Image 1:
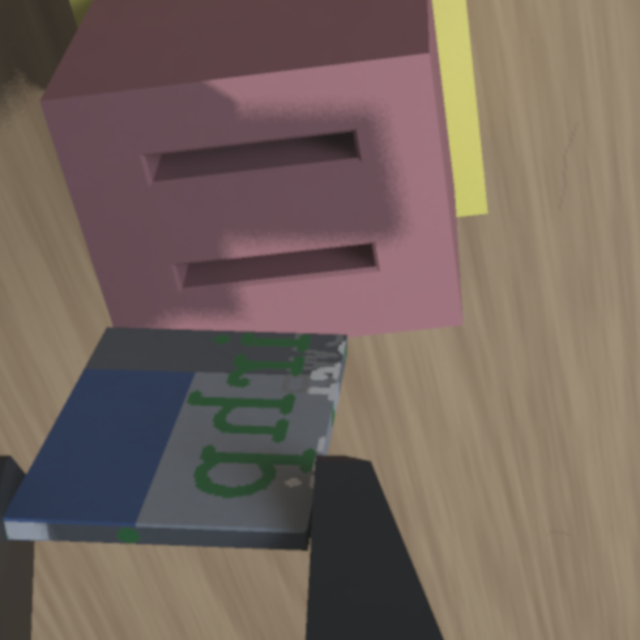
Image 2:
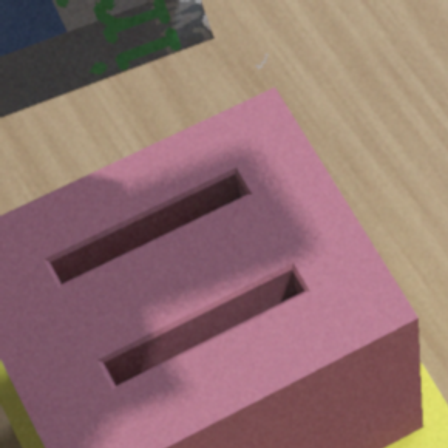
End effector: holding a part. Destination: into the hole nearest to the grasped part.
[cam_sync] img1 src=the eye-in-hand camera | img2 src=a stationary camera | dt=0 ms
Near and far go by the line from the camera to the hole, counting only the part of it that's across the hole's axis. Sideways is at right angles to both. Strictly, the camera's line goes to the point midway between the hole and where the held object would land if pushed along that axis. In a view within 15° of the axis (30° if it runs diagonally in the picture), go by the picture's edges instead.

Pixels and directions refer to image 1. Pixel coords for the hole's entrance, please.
(251, 158)

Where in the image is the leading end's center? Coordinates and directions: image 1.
(227, 338)

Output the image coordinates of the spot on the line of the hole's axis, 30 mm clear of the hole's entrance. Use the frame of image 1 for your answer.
(222, 294)

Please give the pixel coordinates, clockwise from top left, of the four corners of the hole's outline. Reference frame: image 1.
(144, 157), (352, 133), (357, 159), (151, 183)

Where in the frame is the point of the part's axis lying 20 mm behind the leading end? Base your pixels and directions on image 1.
(186, 450)

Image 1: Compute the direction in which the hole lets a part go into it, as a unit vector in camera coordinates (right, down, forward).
[0.00, -0.61, 0.79]

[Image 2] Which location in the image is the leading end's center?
(102, 73)

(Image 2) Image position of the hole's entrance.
(149, 226)

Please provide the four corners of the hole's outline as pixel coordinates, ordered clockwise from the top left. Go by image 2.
(48, 260), (234, 171), (247, 193), (60, 283)

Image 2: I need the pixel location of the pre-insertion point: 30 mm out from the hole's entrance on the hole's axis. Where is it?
(99, 92)

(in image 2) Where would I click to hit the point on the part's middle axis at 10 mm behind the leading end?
(73, 9)

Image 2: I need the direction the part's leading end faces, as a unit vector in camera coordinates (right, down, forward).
[0.07, 0.46, 0.88]

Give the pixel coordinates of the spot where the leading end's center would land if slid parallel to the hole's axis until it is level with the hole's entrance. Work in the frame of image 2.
(160, 234)

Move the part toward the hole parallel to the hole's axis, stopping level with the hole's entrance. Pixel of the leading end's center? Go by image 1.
(260, 171)

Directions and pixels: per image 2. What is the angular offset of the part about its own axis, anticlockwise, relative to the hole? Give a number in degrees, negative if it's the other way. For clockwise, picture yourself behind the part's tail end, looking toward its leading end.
-7

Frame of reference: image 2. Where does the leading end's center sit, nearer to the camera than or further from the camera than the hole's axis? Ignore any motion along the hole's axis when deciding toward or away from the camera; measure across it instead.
nearer

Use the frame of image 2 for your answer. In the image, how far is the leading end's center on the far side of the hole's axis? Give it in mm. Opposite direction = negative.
-2

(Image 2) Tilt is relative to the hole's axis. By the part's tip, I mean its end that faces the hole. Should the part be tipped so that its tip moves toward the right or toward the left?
Its tip should move toward the left.

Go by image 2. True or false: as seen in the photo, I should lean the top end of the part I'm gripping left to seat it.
False

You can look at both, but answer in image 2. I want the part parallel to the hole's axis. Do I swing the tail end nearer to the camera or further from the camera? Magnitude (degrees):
6° nearer

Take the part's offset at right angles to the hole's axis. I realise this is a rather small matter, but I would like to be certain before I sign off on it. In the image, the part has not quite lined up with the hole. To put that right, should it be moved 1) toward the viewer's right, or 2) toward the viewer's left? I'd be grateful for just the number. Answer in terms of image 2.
2
